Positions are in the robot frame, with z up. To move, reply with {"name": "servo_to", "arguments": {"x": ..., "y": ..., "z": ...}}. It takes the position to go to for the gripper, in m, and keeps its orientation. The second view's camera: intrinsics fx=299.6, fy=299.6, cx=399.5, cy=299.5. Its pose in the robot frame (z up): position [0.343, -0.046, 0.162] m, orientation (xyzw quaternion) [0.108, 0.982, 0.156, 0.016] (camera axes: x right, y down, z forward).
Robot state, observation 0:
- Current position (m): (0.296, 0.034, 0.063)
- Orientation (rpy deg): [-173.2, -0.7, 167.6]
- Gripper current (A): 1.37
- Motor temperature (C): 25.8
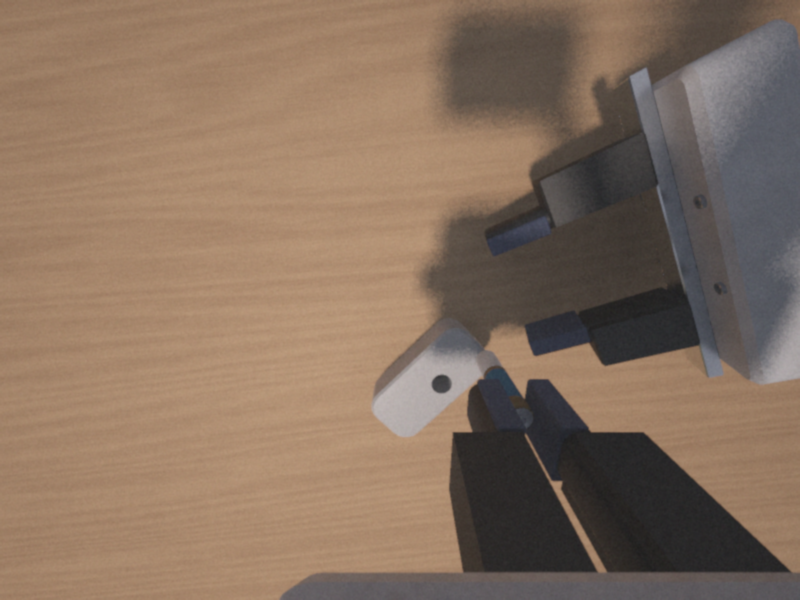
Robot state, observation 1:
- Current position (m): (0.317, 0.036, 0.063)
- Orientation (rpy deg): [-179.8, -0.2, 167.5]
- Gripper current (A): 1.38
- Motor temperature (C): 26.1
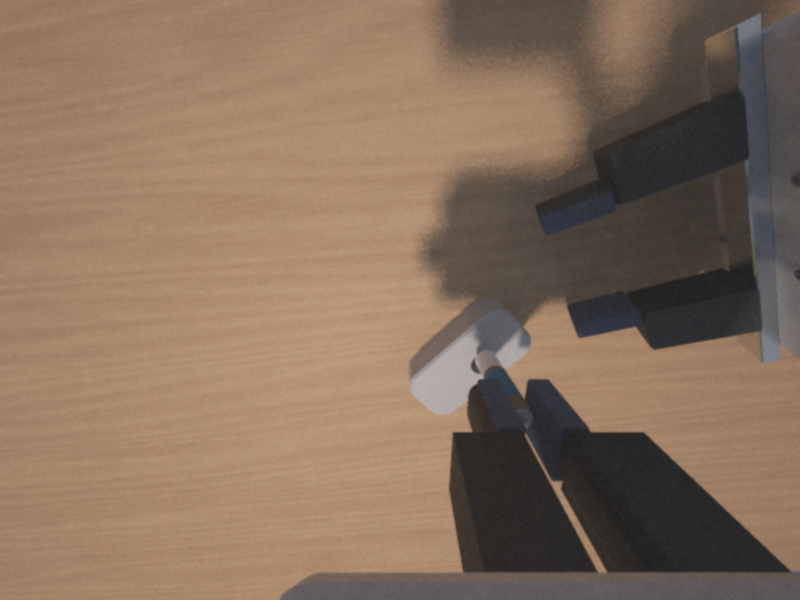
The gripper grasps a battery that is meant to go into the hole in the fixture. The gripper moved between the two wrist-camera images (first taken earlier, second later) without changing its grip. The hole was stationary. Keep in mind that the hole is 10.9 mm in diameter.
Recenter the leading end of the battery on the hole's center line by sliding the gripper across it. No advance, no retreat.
{"name": "servo_to", "arguments": {"x": 0.319, "y": 0.042, "z": 0.063}}

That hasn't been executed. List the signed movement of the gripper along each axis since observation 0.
(0.021, 0.002, 0.000)
